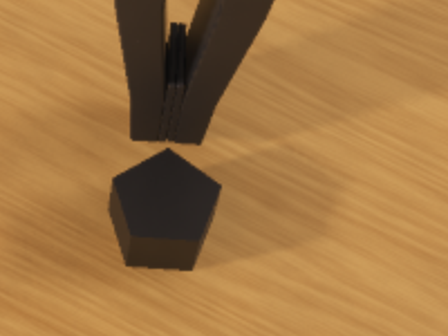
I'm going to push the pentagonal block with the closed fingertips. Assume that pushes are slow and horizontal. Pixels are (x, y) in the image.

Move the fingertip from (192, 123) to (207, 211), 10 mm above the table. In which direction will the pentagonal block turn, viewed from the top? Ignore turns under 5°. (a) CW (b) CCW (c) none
a
